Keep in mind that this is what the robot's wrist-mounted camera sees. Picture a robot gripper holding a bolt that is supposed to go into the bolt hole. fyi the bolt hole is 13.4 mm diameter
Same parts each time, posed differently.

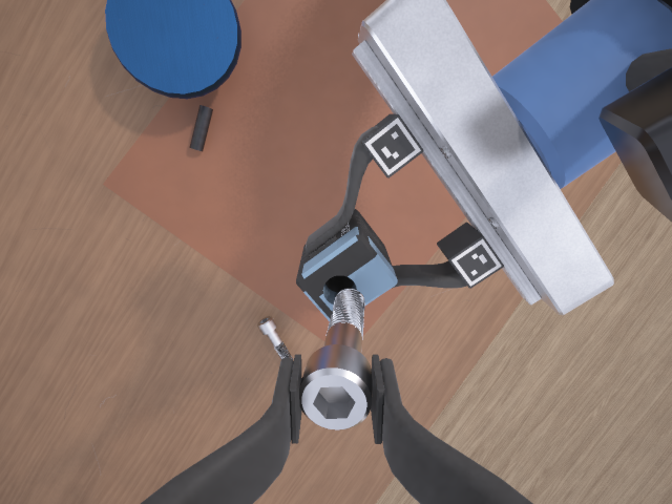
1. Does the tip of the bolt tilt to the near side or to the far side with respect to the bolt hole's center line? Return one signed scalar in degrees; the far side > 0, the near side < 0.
+2
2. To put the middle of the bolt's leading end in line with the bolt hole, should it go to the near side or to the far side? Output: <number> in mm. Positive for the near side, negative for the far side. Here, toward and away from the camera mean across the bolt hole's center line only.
+2.7
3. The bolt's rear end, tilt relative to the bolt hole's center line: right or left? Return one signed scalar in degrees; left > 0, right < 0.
+6
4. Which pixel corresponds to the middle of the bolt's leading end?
x=350, y=301
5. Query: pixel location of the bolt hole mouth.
x=340, y=290
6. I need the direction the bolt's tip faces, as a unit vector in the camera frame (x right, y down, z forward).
[0.10, -0.30, 0.95]

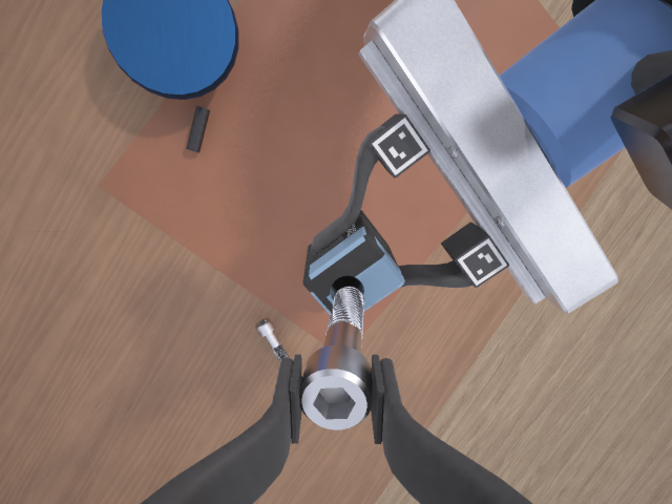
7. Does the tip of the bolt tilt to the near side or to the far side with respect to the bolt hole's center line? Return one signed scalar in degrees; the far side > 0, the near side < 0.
+1
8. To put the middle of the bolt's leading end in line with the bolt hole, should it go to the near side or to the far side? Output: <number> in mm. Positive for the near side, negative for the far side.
+1.8
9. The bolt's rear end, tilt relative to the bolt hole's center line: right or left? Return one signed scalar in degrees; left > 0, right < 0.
+7
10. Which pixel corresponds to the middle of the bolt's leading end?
x=349, y=299
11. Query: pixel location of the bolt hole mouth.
x=347, y=291
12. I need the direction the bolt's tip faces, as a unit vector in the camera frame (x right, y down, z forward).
[0.10, -0.31, 0.94]

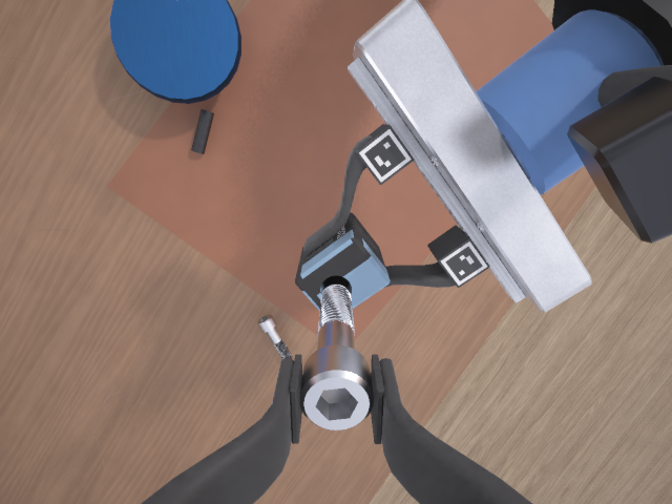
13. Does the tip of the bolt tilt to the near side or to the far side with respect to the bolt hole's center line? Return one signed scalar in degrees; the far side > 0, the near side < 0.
0
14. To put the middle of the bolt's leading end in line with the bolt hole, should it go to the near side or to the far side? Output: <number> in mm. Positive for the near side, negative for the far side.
-3.7
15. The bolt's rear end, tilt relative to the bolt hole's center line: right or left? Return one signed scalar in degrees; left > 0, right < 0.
0
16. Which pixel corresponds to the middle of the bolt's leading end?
x=336, y=297
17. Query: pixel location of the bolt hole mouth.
x=336, y=290
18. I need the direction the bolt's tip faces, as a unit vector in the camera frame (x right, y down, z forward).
[0.00, -0.33, 0.94]
